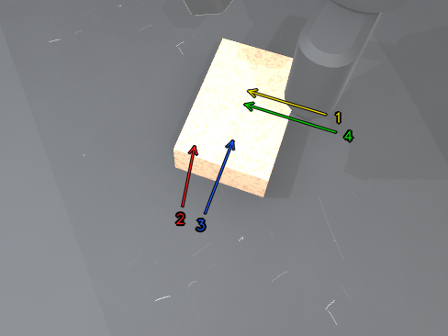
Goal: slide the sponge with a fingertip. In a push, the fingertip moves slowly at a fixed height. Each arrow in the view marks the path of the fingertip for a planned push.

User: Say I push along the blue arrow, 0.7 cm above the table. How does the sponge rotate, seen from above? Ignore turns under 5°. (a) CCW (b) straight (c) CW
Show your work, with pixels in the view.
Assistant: The push goes from (205, 213) to (232, 141).
In the view, it goes mostly up.
The center of mass is at (242, 114). Projected to the push's height, it's at (241, 118).
The push's line passes through the center of mass.
Pushing up, through the center of mass, slides it with almost no turn.
Answer: b
